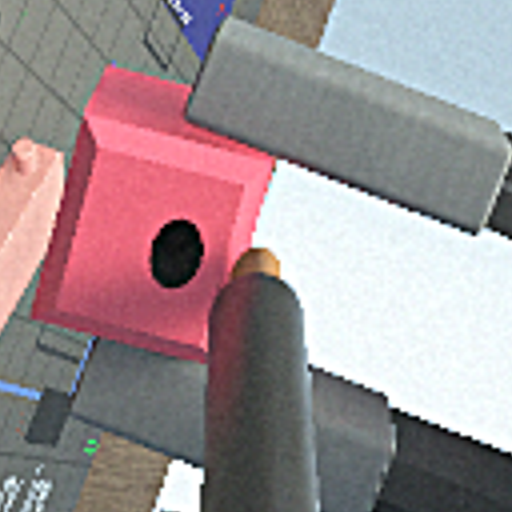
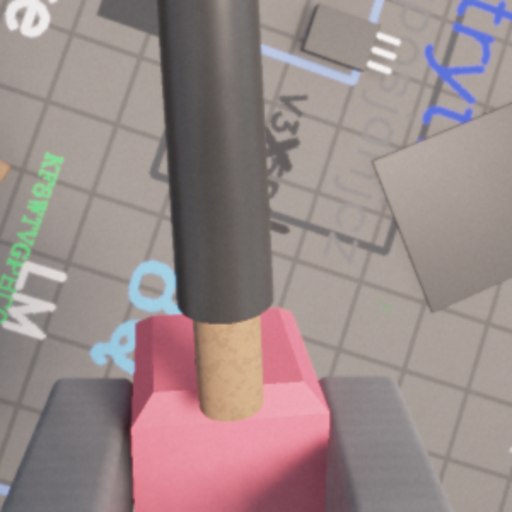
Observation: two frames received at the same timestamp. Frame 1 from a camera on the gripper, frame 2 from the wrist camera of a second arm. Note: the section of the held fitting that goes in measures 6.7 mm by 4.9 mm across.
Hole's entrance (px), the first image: [176, 254]
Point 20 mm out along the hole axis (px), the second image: [225, 196]
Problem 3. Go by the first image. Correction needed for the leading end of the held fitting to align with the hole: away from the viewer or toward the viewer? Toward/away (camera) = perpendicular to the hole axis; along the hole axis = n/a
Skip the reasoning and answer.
Toward
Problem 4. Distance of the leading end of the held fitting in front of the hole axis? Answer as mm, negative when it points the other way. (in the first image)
-2.2
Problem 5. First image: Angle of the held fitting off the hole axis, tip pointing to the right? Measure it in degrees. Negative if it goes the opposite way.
+0.9
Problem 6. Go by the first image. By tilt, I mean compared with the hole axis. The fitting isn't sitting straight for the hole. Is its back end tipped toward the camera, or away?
Away
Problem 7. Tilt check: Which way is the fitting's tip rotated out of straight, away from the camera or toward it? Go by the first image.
The tip is rotated 3.0° toward the camera.
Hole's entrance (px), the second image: [224, 359]
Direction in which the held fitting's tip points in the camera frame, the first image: [-0.01, -0.09, 1.00]
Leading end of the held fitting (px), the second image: [231, 405]
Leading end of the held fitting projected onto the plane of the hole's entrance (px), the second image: [231, 408]
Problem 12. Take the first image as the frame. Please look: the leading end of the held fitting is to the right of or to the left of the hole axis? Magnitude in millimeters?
7.7 mm right
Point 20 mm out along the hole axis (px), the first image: [169, 319]
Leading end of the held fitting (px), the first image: [255, 277]
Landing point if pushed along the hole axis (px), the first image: [255, 276]
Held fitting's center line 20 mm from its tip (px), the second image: [221, 226]
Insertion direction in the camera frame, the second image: [0.00, 0.97, 0.25]
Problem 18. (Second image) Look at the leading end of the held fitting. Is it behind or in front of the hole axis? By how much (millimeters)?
7.9 mm in front
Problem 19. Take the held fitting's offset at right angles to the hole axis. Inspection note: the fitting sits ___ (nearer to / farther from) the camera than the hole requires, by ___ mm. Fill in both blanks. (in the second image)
Nearer to, 7.9 mm
